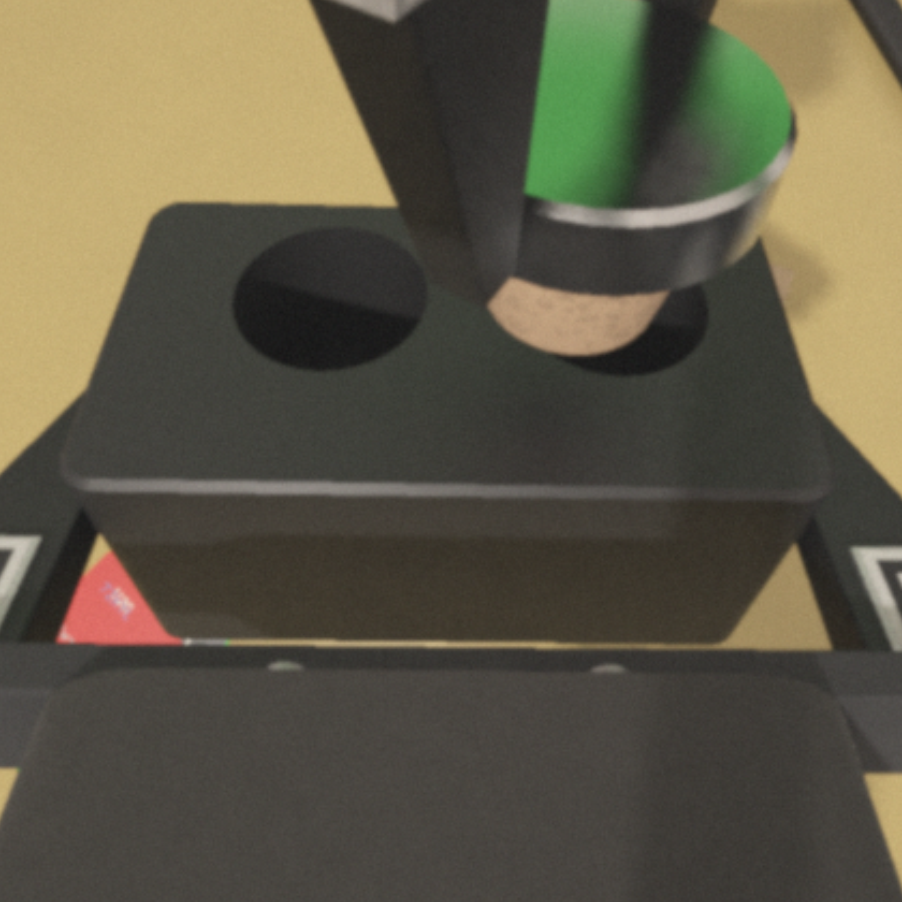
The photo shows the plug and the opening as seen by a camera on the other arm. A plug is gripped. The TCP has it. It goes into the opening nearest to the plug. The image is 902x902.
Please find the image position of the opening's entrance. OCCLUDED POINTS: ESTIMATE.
(612, 299)
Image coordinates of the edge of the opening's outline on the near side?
(599, 373)
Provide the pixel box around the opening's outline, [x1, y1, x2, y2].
[517, 233, 708, 376]
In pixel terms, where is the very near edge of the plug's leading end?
(554, 351)
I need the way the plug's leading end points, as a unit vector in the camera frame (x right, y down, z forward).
[-0.03, 0.66, 0.75]
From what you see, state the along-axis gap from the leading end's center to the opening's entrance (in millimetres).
14.2 mm
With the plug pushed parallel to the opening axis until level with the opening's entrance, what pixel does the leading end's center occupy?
(557, 354)
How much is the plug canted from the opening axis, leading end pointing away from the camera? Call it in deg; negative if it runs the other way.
0
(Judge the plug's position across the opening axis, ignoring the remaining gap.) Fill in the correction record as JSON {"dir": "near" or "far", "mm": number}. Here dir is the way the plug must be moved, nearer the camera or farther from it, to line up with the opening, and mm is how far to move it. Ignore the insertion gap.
{"dir": "far", "mm": 12.5}
